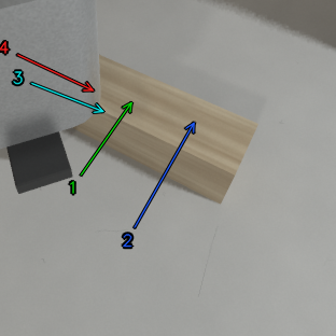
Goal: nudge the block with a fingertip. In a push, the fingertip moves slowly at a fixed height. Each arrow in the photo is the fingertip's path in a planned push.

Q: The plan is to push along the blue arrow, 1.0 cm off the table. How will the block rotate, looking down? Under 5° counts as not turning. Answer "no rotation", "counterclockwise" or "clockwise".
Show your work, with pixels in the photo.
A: The push goes from [134, 227] to [193, 123].
In the photo, it goes mostly up.
The center of mass is at [153, 124]. Projected to the push's height, it's at [152, 130].
The push's line passes right of the center of mass.
Pushing up, right of the center of mass, turns it counterclockwise.
Answer: counterclockwise
